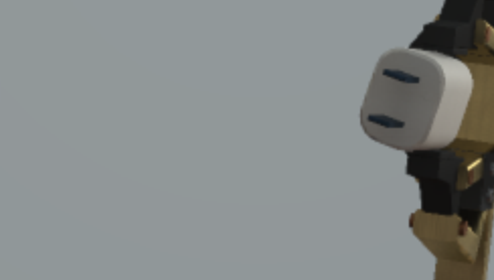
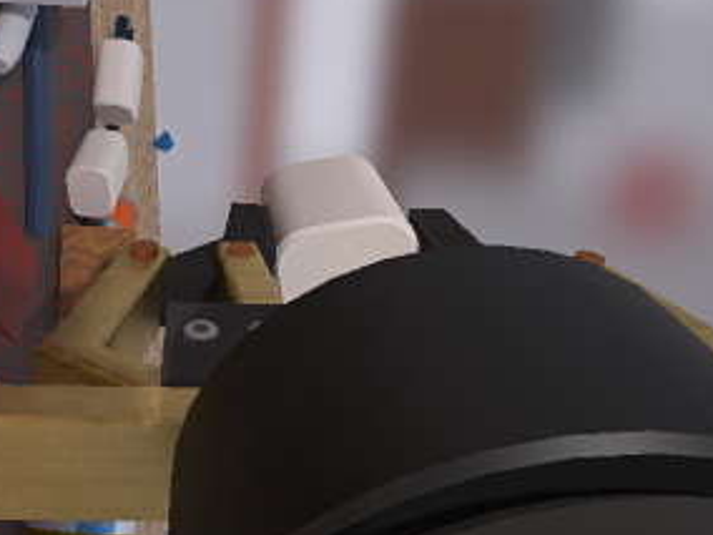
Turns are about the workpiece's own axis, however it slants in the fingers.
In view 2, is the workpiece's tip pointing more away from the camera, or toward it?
away
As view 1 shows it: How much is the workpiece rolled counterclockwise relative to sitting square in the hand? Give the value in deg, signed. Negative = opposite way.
-12
